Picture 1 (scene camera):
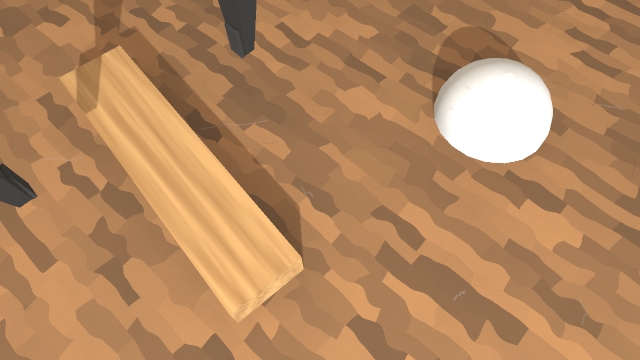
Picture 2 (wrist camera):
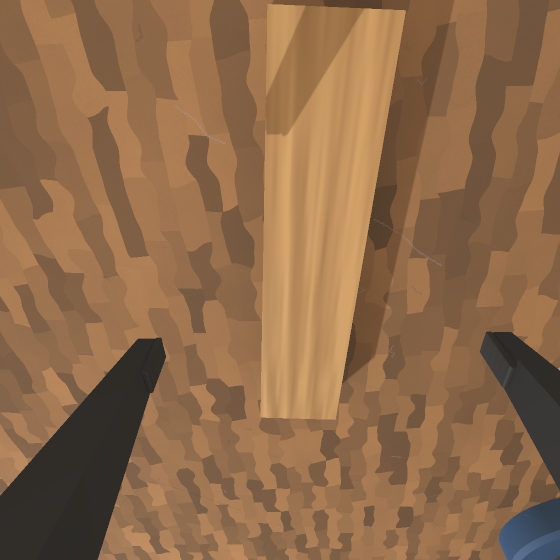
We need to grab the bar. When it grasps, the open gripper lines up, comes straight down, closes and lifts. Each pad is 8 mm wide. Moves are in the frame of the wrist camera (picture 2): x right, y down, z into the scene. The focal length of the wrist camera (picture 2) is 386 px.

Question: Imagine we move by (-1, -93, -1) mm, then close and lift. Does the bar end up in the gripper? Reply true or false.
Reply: true

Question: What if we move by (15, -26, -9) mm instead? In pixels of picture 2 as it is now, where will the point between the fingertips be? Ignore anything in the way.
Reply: (377, 257)

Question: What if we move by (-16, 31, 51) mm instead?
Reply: (272, 395)
